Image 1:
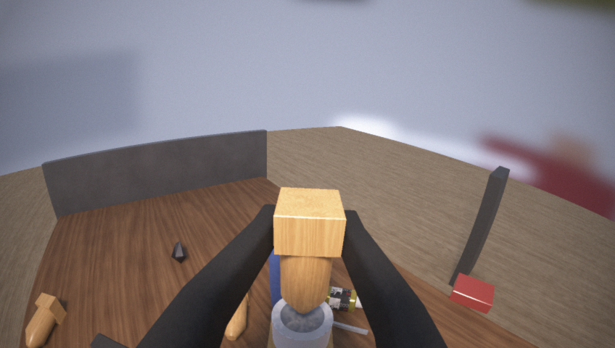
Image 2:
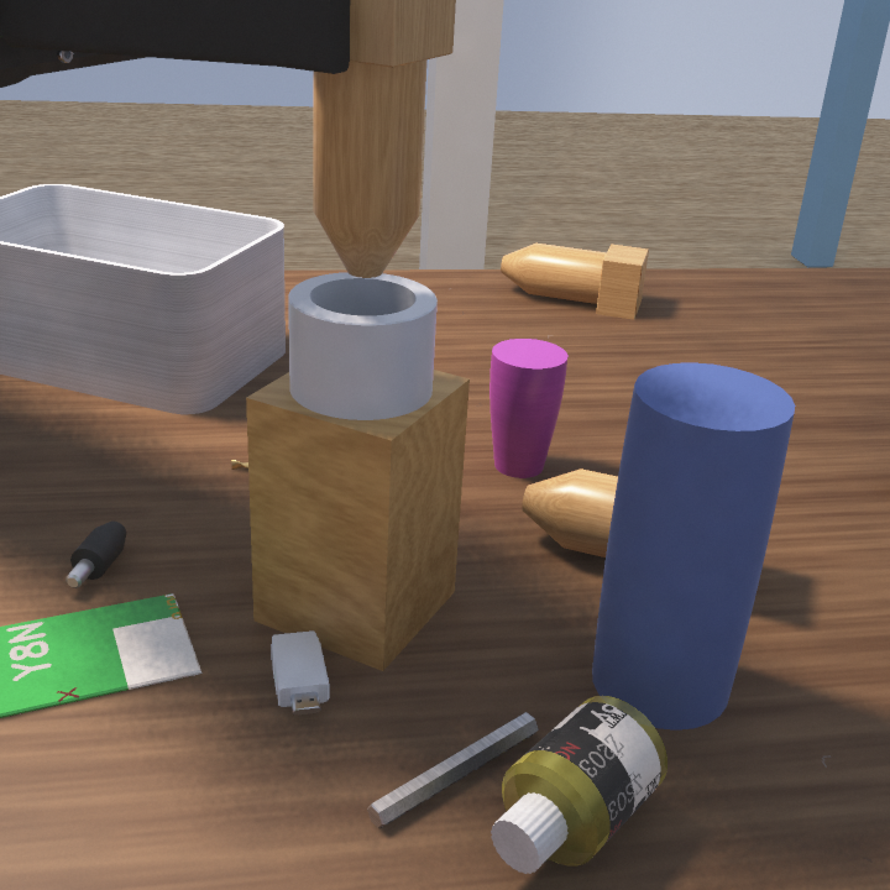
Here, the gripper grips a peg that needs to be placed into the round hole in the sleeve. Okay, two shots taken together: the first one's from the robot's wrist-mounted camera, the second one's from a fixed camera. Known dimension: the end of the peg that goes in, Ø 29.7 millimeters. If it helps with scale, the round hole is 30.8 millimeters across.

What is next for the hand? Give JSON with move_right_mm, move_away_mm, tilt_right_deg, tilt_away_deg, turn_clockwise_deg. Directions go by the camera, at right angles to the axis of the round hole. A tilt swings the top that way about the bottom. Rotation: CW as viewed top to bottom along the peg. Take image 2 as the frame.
{"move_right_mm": -0.4, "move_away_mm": 0.3, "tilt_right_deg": 0, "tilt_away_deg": 0, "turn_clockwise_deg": 0}
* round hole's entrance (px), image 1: (302, 315)
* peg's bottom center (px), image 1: (303, 308)
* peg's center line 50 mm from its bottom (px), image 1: (306, 252)
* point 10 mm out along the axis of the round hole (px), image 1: (303, 306)
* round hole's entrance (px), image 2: (363, 296)
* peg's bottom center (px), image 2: (365, 272)
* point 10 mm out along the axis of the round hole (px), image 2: (363, 263)
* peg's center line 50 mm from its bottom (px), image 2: (369, 92)
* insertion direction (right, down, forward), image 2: [-0.05, 0.88, 0.47]
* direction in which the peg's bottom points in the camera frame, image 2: [-0.06, 0.88, 0.46]
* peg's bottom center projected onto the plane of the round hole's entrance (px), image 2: (364, 296)
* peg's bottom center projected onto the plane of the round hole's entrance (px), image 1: (302, 314)
